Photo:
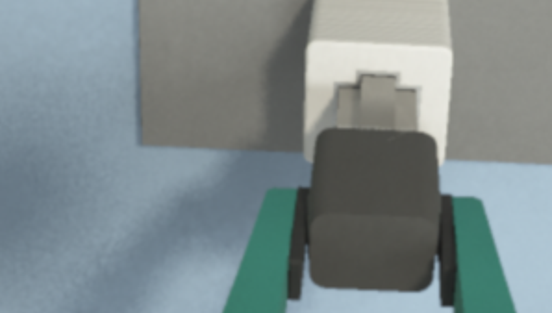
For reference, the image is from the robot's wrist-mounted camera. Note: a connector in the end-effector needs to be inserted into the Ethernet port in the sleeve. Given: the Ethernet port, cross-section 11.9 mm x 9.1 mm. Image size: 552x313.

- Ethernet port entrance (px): (376,107)
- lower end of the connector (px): (376,107)
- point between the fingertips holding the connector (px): (373,207)
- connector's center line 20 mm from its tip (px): (374,186)
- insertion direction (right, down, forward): [0.00, -0.35, 0.94]

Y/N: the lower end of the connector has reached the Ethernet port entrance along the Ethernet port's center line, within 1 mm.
yes
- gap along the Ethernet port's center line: 0 mm
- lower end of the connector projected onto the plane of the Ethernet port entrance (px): (376,107)
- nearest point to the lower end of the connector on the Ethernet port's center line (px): (376,107)

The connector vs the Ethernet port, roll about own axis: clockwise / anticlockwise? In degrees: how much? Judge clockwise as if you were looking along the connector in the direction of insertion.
0.0°
